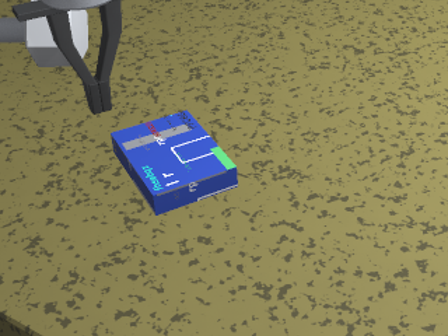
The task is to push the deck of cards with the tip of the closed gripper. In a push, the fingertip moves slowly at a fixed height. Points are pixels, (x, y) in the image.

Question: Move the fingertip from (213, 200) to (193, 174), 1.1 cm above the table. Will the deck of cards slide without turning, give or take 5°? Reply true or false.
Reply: true
